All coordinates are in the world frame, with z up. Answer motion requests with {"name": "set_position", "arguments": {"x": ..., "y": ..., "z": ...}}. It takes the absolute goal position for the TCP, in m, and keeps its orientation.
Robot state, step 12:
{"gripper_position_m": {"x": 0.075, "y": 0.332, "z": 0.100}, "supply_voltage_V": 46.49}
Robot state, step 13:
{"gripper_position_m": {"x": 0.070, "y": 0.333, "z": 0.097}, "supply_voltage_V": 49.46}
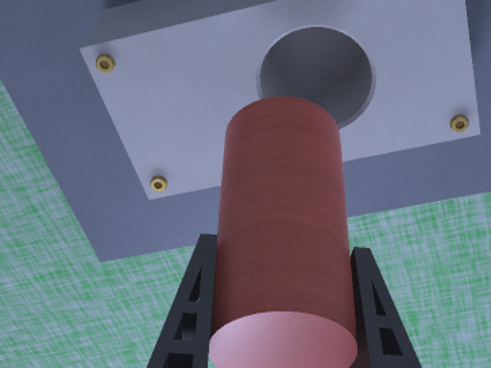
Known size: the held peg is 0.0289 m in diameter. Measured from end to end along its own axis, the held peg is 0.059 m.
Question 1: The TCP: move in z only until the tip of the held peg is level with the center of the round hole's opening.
{"name": "set_position", "arguments": {"x": 0.070, "y": 0.333, "z": 0.073}}
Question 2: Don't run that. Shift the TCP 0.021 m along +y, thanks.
{"name": "set_position", "arguments": {"x": 0.070, "y": 0.354, "z": 0.097}}
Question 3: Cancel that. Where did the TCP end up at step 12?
{"x": 0.075, "y": 0.332, "z": 0.100}
